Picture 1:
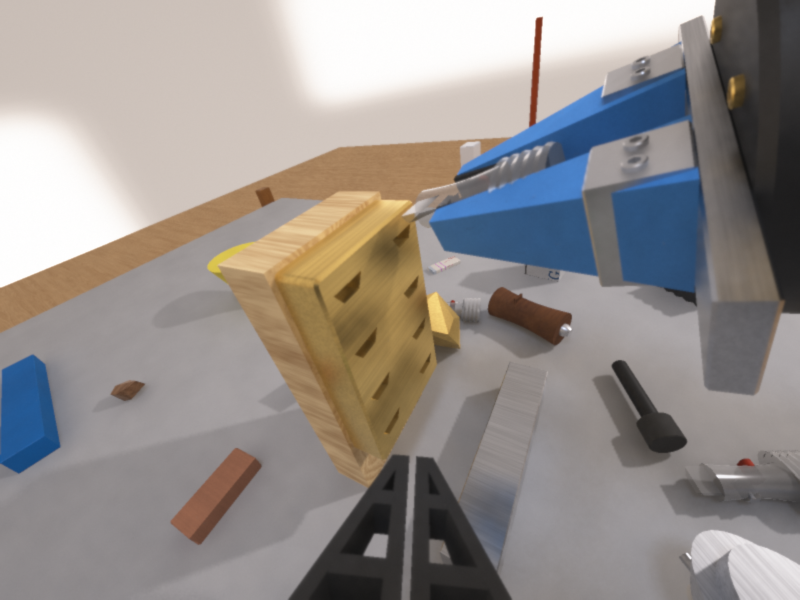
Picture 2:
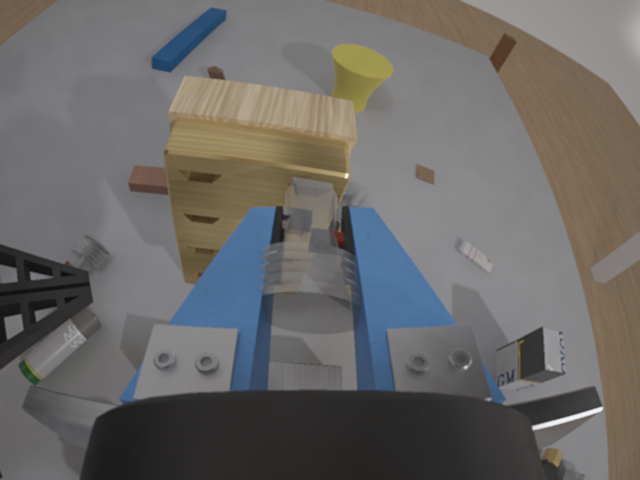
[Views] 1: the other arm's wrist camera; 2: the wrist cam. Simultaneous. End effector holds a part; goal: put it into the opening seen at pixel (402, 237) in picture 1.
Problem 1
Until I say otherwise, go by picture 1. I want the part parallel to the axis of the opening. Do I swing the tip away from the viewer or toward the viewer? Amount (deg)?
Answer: Toward, 11 degrees
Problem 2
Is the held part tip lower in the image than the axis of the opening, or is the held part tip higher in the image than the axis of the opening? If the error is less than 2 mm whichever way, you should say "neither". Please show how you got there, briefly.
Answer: Tip at (411, 213), opening at (402, 237)
Gap along the axis ≈ 6.5 mm
Pushed straight in, it lands at (397, 213)
Its miss has a component of 23.7 px toward the top of the picture
Scale that way ≈ 2.43 px/mm
Offset = 23.7 / 2.43 = 9.8 mm
Final answer: Higher
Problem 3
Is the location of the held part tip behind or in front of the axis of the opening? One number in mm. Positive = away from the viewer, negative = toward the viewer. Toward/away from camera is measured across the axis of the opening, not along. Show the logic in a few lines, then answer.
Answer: Picture 1: tip at (411, 213), opening at (402, 237)
Picture 2: tip at (311, 184), opening at (307, 191)
Let g be the gap along the axis, d the offset away from picture 1's camera, and s the offset downward in picture 1
s ≈ -9.8 mm
In picture 1 it looks 2.6 mm out along the axis: 0.88 g + 0.48 d + 0.02 s = 2.6
In picture 2 it looks 1.3 mm across the axis (right is positive): 0.79 d - 0.62 s = 1.3
Solving: g = 6.5 mm, d = -6.0 mm
Final answer: -6.0
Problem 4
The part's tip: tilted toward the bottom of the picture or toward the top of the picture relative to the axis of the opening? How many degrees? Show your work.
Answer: Tip at (411, 213)
20 mm back along its center line: (454, 201)
If it were straight, that would be at (458, 215)
The difference has a component of 13.1 px toward the top of the picture
At about 2.85 px/mm, that's 13.1 / 2.85 = 4.6 mm
Its back end leans asin(4.6 / 20) = 13° that way, so its tip points toward the bottom of the picture
Final answer: Down, 13 degrees
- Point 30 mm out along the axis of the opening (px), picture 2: (306, 262)
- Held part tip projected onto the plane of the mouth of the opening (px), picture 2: (311, 170)
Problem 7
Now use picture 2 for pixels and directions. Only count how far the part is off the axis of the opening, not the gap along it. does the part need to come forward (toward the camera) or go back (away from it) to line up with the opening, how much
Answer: back, 11.4 mm
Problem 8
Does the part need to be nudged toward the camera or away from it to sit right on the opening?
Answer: Away from it
